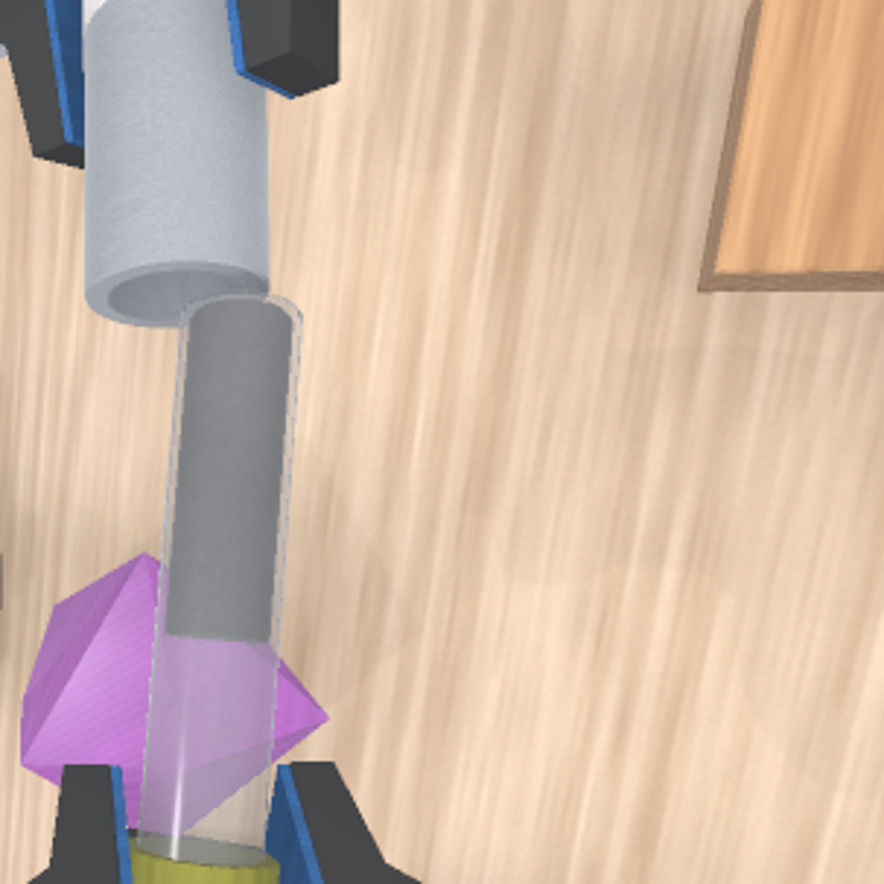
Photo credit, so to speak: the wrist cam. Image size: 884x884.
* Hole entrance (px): (176, 297)
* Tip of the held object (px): (241, 311)
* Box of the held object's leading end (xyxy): [187, 289, 297, 330]
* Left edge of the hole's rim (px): (107, 301)
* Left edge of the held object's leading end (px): (187, 309)
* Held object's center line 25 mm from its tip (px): (228, 486)
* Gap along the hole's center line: 2.1 mm
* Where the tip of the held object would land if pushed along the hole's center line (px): (241, 296)
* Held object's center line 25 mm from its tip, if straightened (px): (244, 487)

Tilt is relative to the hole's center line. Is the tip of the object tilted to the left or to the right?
The tip is tilted to the right.
